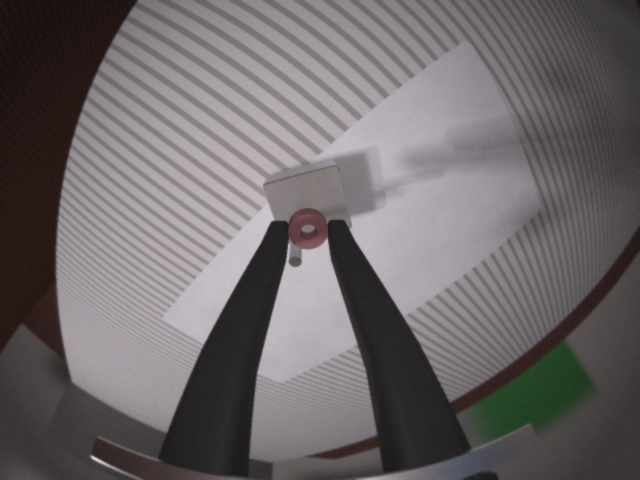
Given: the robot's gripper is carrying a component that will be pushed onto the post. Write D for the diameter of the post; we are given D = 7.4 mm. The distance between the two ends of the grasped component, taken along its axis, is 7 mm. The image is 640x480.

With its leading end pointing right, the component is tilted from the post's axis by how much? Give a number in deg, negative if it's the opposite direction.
-2.8
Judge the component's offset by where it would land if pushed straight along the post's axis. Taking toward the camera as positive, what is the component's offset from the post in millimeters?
25 mm
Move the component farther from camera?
Yes
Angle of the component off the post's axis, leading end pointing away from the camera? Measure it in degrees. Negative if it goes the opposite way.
0.0
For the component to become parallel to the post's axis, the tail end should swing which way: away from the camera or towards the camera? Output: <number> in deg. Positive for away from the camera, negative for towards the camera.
0.0
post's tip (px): (295,261)
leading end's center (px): (307,225)
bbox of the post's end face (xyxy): [288, 256, 301, 267]
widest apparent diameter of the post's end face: 13 px
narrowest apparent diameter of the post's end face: 11 px
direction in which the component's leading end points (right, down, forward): [-0.10, -0.51, 0.85]
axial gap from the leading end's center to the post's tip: 4 mm
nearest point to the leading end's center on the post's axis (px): (295,265)
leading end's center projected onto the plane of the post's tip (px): (307,221)
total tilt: 2.8 deg
